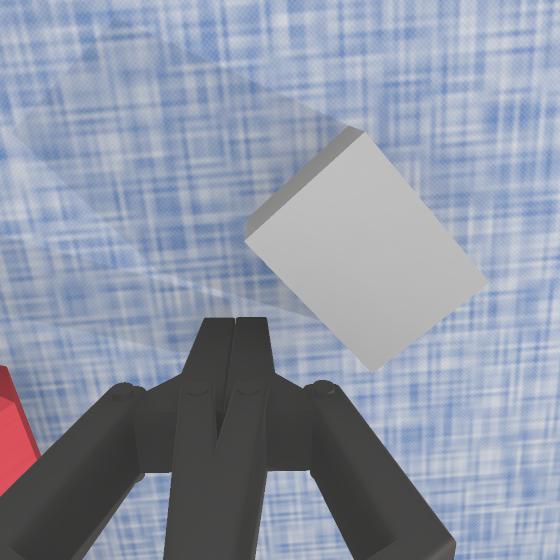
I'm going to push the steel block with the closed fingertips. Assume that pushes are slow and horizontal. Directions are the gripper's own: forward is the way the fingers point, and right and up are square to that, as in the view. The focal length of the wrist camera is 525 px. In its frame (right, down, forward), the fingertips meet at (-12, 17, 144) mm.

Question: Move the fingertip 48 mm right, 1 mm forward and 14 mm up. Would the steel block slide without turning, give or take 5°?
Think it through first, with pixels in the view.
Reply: The push goes from (236, 342) to (414, 293).
In the view, it goes mostly right.
The center of mass is at (360, 247). Projected to the push's height, it's at (355, 239).
The push's line passes below the center of mass.
Pushing right, below the center of mass, turns it counterclockwise.
Answer: No.
